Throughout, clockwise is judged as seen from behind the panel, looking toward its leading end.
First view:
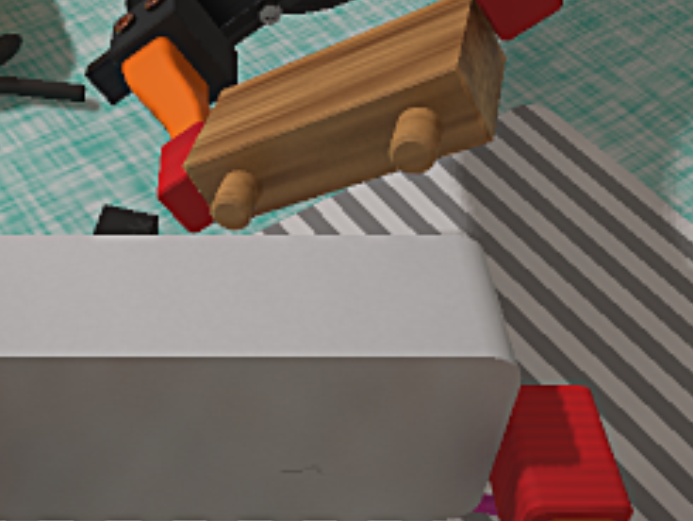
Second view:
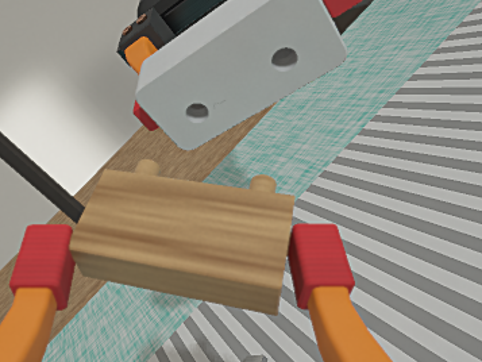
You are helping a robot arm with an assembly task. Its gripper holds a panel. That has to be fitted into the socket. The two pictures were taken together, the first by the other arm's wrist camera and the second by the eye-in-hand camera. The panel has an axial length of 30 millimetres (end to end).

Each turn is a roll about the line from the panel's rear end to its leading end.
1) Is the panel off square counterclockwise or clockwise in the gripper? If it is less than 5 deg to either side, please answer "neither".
counterclockwise
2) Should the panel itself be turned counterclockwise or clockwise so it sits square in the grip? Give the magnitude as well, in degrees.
clockwise, 6.0 deg
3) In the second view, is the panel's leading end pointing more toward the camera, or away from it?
away
